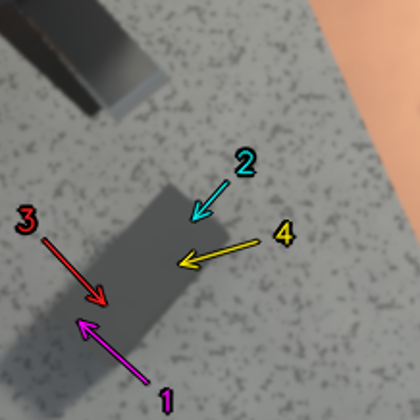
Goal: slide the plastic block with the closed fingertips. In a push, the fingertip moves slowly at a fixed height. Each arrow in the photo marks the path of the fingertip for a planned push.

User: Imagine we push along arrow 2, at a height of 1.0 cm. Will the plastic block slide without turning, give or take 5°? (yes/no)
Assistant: yes
